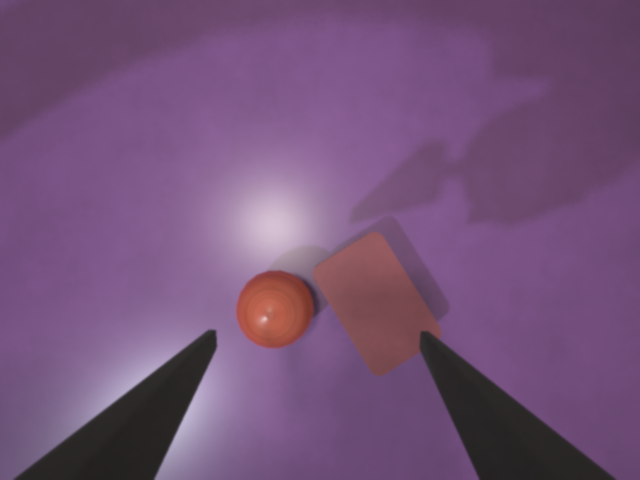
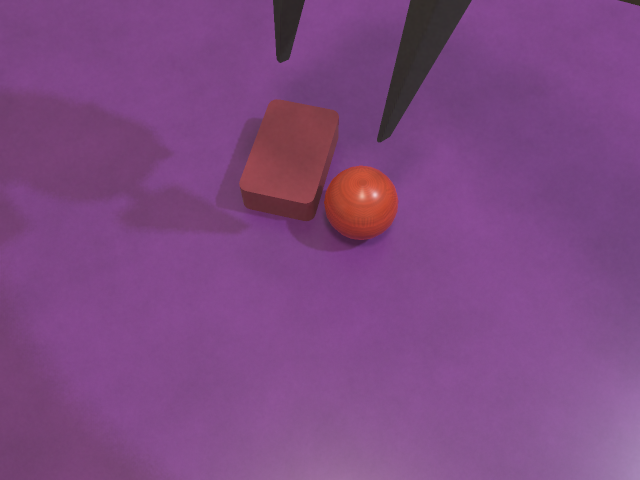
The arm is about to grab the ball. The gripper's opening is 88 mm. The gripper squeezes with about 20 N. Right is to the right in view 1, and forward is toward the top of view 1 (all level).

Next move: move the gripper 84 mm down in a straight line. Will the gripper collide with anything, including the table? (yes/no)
yes
